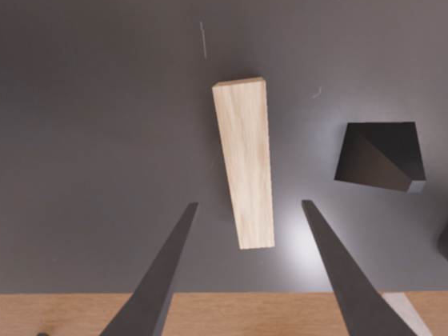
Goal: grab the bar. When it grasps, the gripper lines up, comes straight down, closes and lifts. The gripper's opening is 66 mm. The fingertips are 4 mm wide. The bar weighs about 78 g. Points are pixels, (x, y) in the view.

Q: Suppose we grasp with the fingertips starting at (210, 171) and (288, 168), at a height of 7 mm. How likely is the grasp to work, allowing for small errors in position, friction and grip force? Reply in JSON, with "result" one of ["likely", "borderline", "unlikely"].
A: {"result": "likely"}
